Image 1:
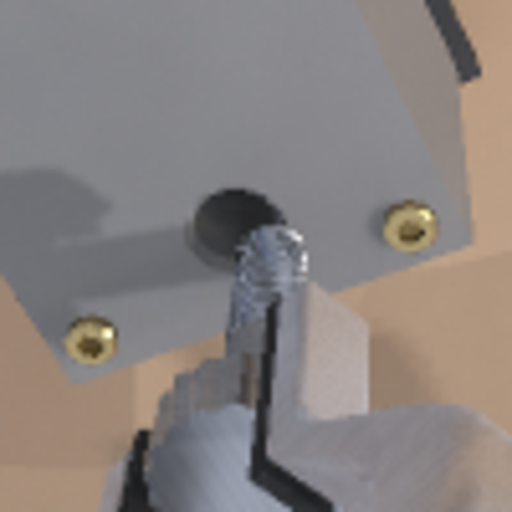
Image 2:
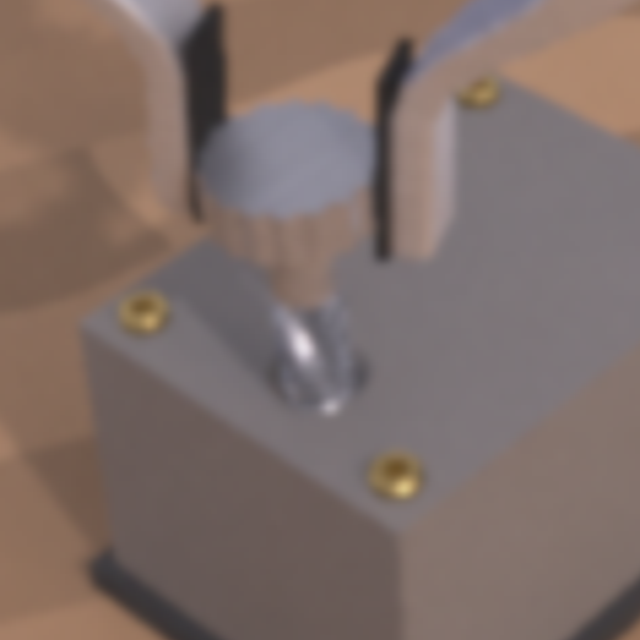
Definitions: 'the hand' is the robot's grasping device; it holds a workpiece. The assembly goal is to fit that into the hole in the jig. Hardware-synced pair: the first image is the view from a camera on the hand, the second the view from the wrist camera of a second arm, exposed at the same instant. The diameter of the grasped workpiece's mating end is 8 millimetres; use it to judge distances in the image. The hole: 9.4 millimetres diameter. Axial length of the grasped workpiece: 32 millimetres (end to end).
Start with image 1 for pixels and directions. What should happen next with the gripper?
Tilt the workpiece's rear end 3° toward the camera, pivoting on its tip. Move the workpiece 4.5 mm left and 0.8 mm toward the camera. Then guide it straight in.
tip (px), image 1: [273, 252]
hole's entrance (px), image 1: [235, 230]
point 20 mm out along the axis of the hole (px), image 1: [216, 353]
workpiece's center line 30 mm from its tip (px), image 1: [250, 467]
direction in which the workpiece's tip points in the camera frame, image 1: [0.01, -0.43, 0.90]
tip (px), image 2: [319, 387]
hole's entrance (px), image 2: [318, 372]
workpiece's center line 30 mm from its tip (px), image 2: [290, 171]
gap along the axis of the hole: 1.9 mm
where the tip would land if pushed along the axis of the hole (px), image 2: [320, 400]
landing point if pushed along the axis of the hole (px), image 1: [274, 241]
